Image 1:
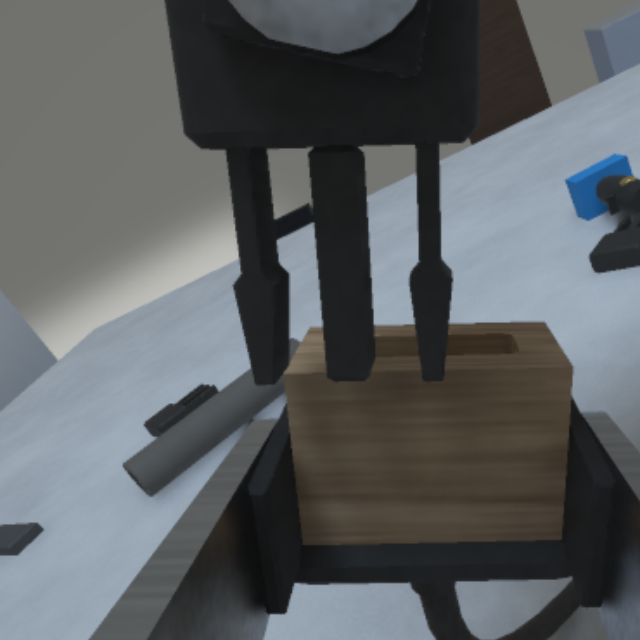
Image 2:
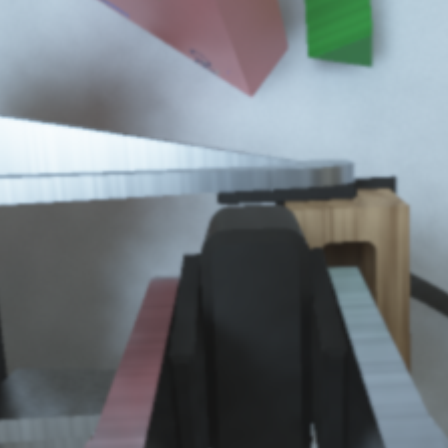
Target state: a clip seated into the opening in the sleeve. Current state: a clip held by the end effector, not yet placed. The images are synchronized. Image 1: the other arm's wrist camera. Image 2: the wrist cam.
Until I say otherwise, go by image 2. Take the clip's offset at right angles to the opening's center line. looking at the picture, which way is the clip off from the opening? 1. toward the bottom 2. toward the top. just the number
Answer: 2
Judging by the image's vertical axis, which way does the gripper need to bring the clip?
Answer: Down
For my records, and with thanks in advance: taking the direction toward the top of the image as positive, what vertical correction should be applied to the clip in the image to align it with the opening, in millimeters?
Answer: -5.7 mm
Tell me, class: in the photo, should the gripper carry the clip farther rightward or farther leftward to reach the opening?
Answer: It should carry it farther rightward.
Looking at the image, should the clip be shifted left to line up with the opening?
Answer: No
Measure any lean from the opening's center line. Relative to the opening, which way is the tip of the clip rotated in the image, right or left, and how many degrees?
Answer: Left, 2 degrees
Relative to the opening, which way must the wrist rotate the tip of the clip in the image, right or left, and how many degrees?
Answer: Right, 2 degrees
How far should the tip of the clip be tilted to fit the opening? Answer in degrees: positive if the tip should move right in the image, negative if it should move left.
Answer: +2°
